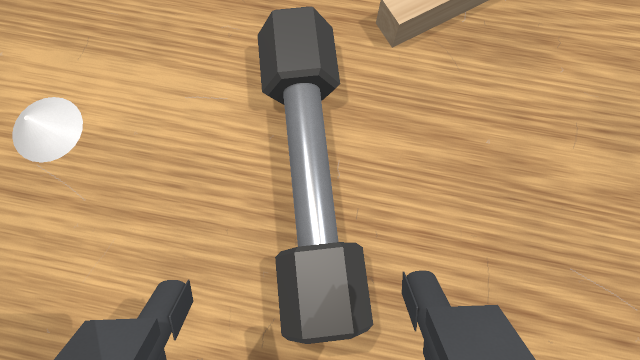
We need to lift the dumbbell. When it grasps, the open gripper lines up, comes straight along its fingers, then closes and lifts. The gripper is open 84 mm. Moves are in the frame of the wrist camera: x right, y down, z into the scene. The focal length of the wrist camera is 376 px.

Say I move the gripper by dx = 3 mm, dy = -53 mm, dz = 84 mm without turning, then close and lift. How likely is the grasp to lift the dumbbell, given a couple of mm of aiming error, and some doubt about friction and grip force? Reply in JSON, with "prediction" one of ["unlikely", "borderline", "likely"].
{"prediction": "borderline"}

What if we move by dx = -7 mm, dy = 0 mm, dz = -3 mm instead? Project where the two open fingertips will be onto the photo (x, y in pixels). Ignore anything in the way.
(171, 292) and (386, 284)

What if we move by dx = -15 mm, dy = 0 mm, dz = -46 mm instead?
(78, 339) and (383, 327)

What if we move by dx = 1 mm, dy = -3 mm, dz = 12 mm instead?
(202, 274) and (397, 267)

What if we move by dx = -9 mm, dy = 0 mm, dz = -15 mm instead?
(151, 302) and (384, 293)
